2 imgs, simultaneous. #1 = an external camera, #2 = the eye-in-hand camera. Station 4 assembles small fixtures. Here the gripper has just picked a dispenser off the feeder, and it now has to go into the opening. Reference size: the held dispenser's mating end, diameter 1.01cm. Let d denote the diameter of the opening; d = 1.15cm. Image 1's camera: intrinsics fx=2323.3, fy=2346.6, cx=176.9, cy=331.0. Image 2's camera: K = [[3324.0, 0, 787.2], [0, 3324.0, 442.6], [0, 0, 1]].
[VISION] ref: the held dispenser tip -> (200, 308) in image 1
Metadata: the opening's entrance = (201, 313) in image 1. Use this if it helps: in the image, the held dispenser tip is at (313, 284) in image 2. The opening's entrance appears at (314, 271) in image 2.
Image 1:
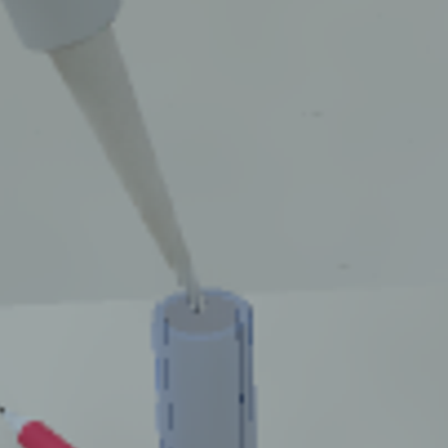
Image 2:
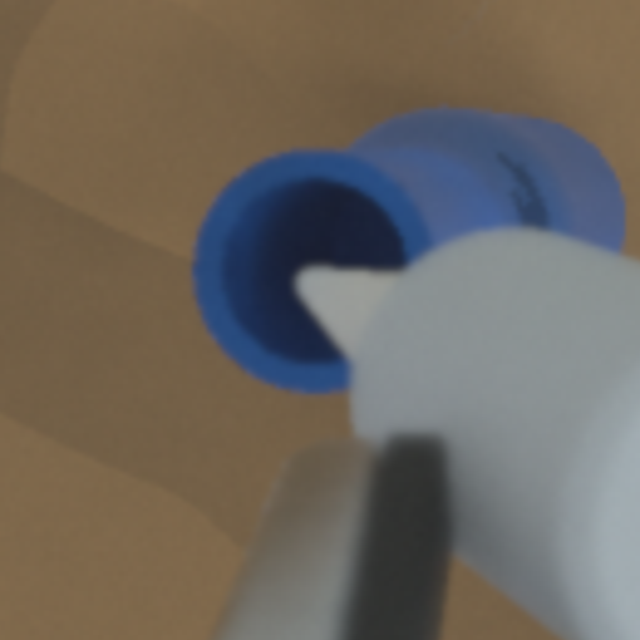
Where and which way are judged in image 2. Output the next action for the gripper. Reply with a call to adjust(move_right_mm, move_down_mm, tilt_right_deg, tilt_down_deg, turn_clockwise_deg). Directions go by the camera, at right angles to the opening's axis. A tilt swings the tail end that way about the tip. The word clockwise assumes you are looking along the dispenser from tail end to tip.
adjust(0.0, -0.8, -19, -4, 0)
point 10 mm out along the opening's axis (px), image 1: (199, 255)
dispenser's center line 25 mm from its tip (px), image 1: (138, 171)
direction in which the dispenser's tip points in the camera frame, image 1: [0.36, 0.78, 0.51]
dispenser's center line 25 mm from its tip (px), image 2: (398, 330)
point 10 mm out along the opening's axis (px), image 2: (290, 278)
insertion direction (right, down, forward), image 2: [0.00, -0.09, 1.00]
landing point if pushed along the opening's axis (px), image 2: (314, 284)
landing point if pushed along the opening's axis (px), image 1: (200, 311)
